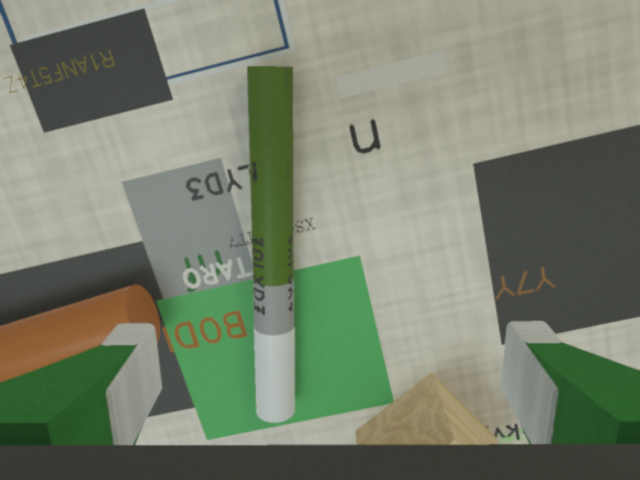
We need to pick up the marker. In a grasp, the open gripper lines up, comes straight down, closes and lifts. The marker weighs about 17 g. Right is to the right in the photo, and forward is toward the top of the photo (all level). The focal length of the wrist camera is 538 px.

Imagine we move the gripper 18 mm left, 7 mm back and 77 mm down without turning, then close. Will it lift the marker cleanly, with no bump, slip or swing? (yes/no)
no

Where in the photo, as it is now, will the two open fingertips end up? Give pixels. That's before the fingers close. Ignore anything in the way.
(173, 266) and (384, 264)

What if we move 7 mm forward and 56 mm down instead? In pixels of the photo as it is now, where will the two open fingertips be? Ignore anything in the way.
(209, 249) and (450, 247)

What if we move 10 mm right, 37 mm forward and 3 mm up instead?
(185, 198) and (576, 194)

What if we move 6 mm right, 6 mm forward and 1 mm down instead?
(183, 333) and (530, 331)
